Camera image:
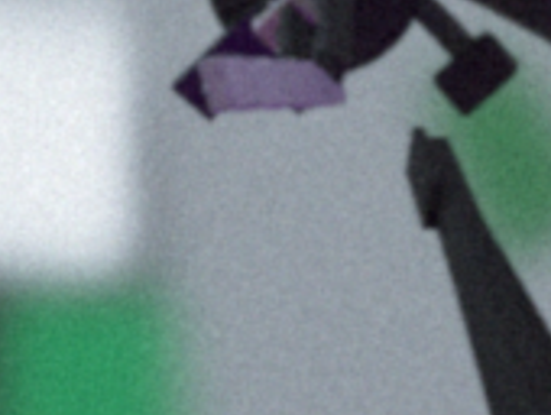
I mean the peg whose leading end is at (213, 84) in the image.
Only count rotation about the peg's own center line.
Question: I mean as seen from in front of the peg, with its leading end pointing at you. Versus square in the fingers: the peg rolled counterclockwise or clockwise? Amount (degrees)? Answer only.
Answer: 21.8° clockwise
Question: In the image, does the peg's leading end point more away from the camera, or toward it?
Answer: toward
